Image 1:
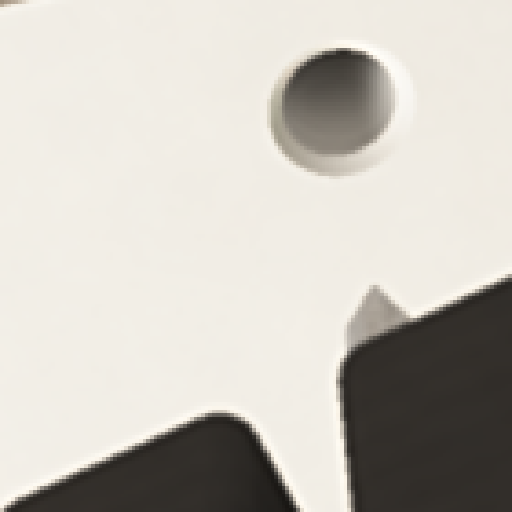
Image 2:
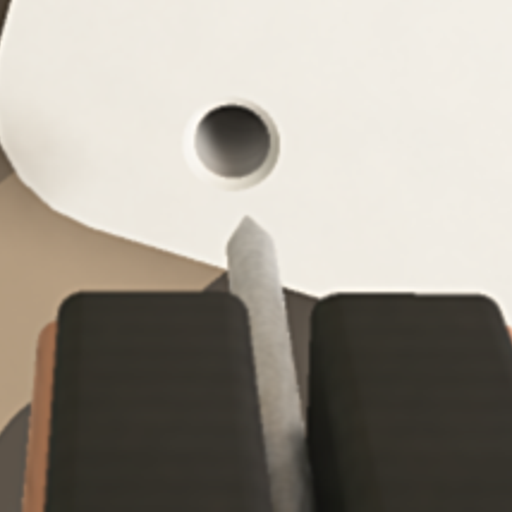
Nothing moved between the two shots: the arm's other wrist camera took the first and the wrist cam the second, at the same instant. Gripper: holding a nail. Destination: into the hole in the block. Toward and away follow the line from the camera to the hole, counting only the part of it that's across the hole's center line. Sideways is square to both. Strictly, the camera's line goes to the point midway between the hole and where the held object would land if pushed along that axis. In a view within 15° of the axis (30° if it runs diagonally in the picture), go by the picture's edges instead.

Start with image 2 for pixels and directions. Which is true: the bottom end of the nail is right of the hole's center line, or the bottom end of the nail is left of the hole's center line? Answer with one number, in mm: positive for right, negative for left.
2

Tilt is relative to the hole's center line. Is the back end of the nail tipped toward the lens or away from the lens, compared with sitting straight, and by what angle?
Away from the lens, 5°
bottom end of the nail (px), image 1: (374, 290)
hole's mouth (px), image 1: (341, 108)
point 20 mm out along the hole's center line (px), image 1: (436, 315)
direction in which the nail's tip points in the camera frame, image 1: [0.00, -0.29, 0.96]
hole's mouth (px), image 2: (231, 144)
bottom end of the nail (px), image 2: (246, 218)
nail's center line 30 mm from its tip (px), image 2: (280, 474)
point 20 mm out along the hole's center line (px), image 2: (212, 236)
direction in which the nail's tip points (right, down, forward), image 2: [0.00, -0.29, 0.96]
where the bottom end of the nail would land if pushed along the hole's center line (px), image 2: (258, 146)
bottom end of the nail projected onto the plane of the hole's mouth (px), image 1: (304, 126)

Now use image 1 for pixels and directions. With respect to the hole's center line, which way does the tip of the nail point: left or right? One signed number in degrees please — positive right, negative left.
7

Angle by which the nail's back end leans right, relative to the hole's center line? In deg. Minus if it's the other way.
-7

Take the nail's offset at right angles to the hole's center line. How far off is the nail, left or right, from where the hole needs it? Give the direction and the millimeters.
2 mm left

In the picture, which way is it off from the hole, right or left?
left
